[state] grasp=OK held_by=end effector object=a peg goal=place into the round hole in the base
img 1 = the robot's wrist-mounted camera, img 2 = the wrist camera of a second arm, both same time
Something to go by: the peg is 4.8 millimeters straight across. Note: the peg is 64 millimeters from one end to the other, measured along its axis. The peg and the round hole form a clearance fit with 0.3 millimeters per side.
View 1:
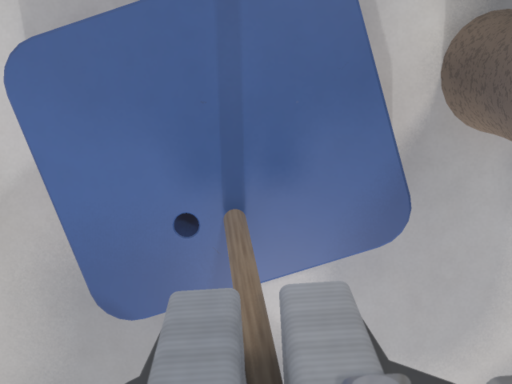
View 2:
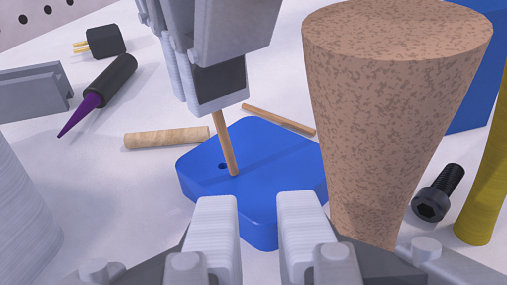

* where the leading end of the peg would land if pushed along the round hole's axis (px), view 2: [234, 175]
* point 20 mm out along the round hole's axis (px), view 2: [217, 135]
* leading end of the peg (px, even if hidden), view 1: [234, 218]
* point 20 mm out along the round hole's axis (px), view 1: [177, 258]
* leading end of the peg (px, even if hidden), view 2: [234, 172]
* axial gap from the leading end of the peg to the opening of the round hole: 1.5 mm
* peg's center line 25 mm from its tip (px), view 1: [245, 275]
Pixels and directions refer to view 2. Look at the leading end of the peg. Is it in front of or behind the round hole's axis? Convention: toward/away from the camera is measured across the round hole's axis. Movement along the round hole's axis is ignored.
in front
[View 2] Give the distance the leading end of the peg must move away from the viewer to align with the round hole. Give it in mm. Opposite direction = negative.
9.3
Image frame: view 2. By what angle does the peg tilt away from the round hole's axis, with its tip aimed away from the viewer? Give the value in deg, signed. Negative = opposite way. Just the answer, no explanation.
7
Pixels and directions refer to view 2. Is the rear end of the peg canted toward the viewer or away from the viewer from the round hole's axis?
toward
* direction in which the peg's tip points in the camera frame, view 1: [-0.10, -0.37, 0.92]
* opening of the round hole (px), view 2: [223, 165]
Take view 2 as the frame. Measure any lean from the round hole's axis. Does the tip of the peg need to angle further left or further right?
Further left
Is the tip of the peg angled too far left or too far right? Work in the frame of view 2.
Too far right
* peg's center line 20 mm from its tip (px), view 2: [226, 145]
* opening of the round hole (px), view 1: [186, 225]
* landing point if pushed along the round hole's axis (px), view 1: [234, 216]
